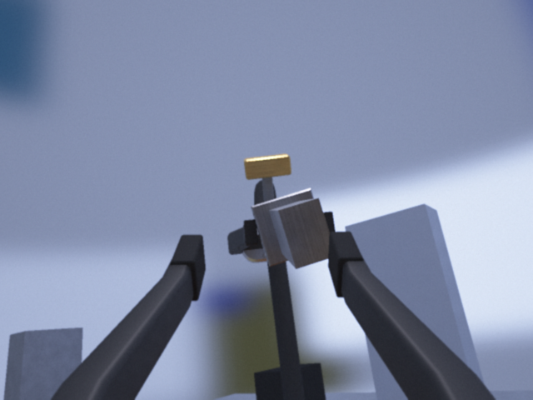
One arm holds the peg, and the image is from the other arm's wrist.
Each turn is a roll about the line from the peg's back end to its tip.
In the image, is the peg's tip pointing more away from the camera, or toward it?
Toward
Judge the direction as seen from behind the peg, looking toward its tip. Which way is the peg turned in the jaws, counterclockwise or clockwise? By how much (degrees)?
Clockwise, 11°
